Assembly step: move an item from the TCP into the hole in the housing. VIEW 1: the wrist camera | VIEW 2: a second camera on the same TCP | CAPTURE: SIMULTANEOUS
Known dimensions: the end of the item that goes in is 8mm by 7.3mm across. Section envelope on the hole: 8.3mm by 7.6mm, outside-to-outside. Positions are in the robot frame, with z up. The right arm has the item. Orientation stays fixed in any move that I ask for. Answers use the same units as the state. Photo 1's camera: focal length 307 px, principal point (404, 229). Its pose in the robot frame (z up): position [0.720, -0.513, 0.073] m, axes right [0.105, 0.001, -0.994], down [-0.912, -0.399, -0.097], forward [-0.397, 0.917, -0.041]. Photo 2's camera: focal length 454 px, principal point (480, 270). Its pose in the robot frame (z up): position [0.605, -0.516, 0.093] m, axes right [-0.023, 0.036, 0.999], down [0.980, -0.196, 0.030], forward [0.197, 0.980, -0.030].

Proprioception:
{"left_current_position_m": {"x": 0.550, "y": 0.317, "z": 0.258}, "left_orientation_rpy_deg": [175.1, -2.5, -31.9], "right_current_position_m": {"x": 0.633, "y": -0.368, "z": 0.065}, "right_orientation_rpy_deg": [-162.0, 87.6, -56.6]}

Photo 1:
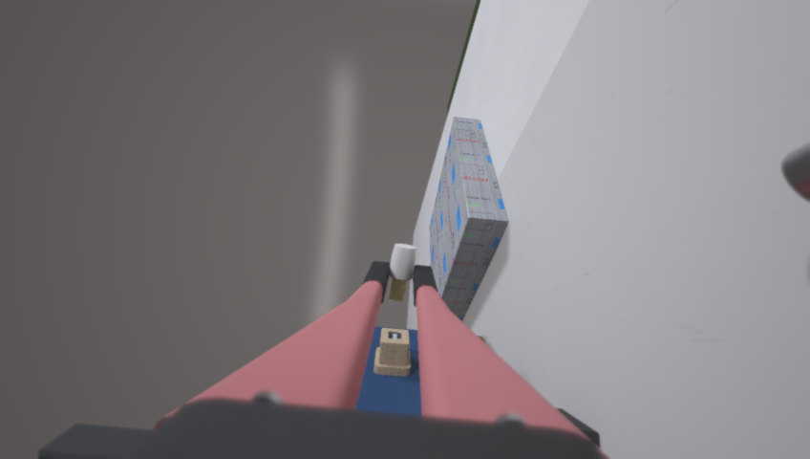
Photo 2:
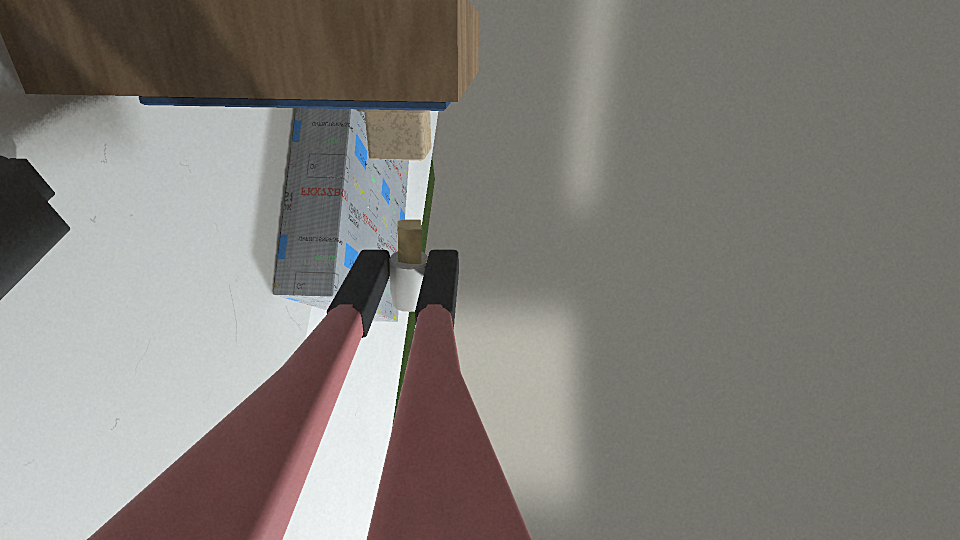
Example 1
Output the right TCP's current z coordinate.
0.065 m
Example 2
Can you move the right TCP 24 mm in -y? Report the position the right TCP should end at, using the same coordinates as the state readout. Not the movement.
{"x": 0.633, "y": -0.392, "z": 0.065}
